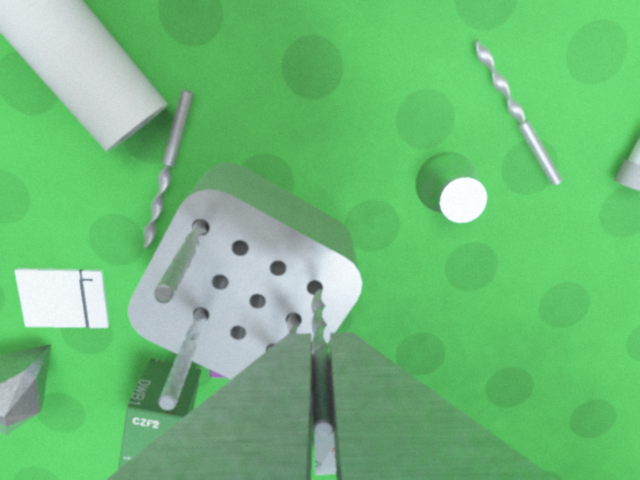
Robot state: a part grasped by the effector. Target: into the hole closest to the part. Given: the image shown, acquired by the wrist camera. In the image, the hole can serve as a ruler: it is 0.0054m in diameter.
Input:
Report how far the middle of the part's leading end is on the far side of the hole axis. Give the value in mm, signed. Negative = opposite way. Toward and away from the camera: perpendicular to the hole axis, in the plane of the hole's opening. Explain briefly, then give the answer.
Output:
Leading end at [318, 294], hole at [314, 287]
Gap along the axis ≈ 7.4 mm
Pushed straight in, it lands at [317, 284]
Its miss has a component of 3.6 px toward the camera
Scale that way ≈ 2.87 px/mm
Offset = 3.6 / 2.87 = 1.3 mm
Answer: -1.3

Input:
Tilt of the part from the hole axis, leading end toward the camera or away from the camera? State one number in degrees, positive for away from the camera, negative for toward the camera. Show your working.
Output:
Leading end at [318, 294]
50 mm back along its center line: [322, 400]
If it were straight, that would be at [322, 400]
The difference has a component of 0.0 px toward the camera
At about 3.87 px/mm, that's 0.0 / 3.87 = 0.0 mm
Its back end leans asin(0.0 / 50) = 0° that way
Answer: 0

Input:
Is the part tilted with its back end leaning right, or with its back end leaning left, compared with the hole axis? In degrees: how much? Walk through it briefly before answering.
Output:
Leading end at [318, 294]
50 mm back along its center line: [322, 400]
If it were straight, that would be at [322, 400]
The difference has a component of 0.0 px right
At about 4.68 px/mm, that's 0.0 / 4.68 = 0.0 mm
Its back end leans asin(0.0 / 50) = 0° that way
Answer: 0°

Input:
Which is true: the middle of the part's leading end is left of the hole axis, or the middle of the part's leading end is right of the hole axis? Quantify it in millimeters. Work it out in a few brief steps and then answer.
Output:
Leading end at [318, 294], hole at [314, 287]
Gap along the axis ≈ 7.4 mm
Pushed straight in, it lands at [317, 284]
Its miss has a component of 2.9 px right
Scale that way ≈ 3.18 px/mm
Offset = 2.9 / 3.18 = 0.9 mm
Answer: right, 0.9 mm
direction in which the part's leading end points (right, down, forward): [-0.02, -0.36, 0.93]
